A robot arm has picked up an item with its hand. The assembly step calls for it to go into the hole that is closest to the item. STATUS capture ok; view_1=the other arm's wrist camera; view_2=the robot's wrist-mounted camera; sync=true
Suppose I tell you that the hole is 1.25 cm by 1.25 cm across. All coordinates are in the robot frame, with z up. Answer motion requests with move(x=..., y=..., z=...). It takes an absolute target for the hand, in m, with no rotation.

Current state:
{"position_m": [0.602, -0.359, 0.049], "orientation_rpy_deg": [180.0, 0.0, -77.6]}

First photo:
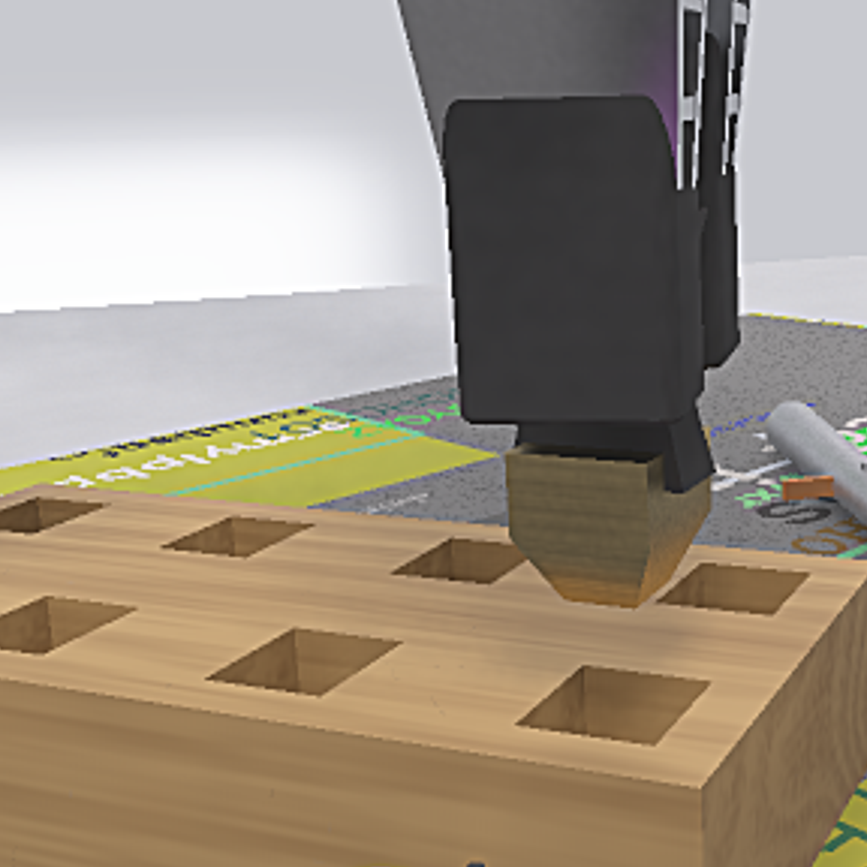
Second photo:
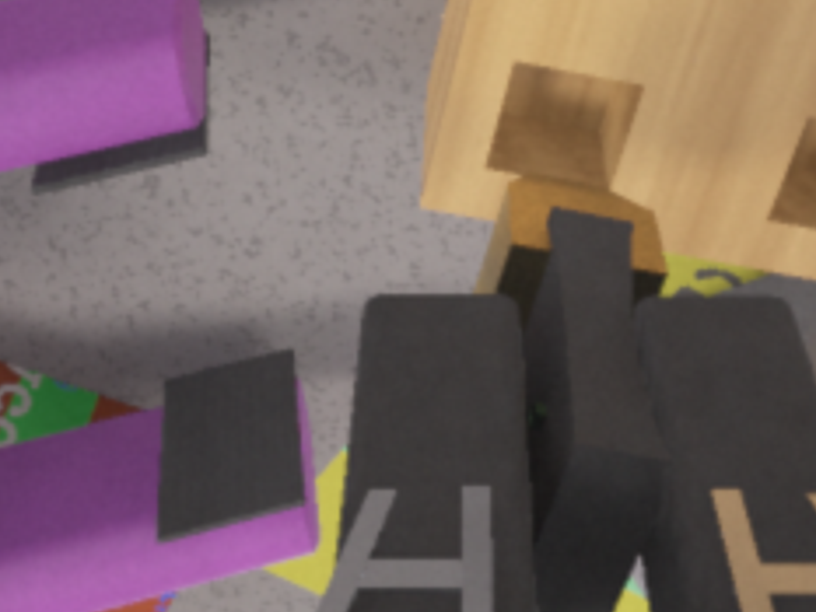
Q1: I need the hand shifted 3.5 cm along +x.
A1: move(x=0.637, y=-0.359, z=0.049)
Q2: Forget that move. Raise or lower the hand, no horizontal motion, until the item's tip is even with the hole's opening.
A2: move(x=0.602, y=-0.359, z=0.039)
